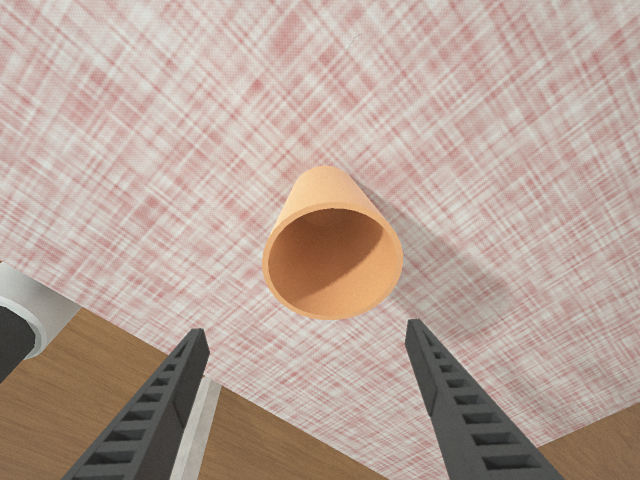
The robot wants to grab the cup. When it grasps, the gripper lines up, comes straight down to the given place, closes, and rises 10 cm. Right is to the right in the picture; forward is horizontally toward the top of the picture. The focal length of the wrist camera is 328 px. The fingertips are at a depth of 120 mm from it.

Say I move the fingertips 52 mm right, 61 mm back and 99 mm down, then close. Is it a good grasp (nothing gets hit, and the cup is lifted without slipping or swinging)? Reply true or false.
false

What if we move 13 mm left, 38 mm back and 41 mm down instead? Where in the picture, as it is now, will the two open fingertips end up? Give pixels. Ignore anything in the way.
[215, 333] and [352, 327]

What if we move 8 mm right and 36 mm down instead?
[244, 281] and [401, 274]

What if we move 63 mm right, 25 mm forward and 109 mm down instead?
[349, 176] and [465, 172]

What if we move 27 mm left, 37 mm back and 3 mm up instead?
[154, 411] and [331, 403]

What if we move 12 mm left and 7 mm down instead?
[179, 327] and [369, 319]

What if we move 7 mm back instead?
[210, 353] and [403, 344]

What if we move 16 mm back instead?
[214, 369] and [400, 361]
